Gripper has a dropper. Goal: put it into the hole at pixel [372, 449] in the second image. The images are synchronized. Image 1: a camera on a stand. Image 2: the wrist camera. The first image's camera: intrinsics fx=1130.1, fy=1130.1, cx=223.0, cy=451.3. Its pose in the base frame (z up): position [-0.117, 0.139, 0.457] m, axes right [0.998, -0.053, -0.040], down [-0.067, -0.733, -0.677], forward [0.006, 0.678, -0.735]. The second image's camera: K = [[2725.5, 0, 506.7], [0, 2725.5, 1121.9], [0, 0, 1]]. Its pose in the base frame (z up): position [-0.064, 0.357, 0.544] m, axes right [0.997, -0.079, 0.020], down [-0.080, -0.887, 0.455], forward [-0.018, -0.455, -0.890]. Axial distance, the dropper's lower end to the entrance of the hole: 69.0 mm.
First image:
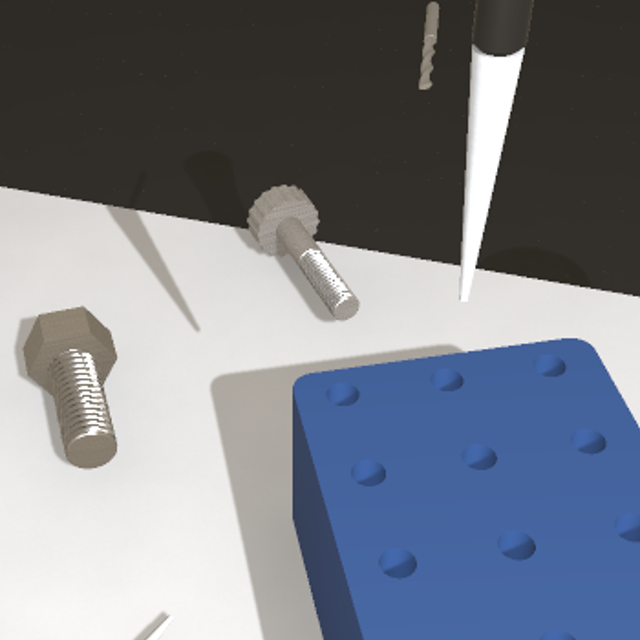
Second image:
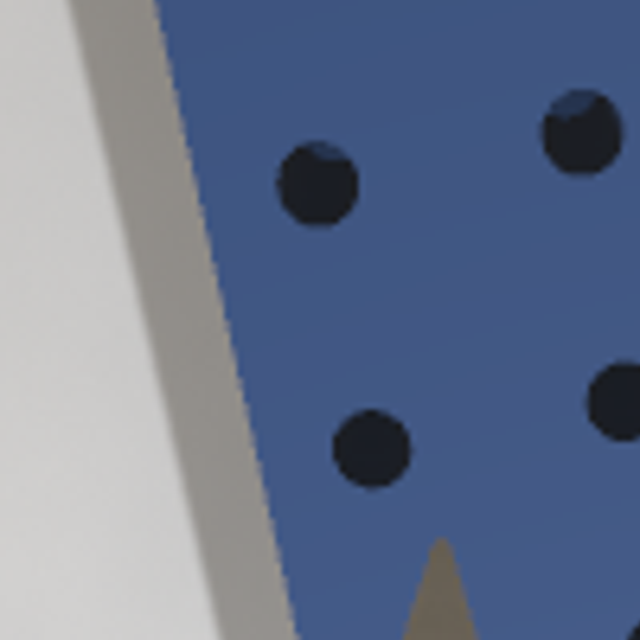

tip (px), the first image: (463, 299)
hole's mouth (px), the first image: (397, 563)
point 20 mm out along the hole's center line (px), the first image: (404, 505)
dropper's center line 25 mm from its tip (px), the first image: (479, 180)
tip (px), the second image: (441, 547)
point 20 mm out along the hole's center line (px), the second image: (367, 496)
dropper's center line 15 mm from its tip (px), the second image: (440, 593)
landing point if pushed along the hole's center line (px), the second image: (442, 372)
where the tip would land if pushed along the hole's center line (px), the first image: (428, 534)
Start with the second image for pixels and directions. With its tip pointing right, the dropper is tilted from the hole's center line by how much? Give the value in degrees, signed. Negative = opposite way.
0
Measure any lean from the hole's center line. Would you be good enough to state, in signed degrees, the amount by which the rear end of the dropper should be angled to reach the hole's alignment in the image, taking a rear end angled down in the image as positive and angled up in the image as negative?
+2°
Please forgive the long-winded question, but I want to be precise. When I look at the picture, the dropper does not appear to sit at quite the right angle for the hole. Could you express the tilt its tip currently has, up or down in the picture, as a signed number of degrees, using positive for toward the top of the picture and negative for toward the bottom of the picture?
-2°
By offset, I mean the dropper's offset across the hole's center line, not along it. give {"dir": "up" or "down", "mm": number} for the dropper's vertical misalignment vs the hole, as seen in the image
{"dir": "up", "mm": 8.1}
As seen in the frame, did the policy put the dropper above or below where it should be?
Above
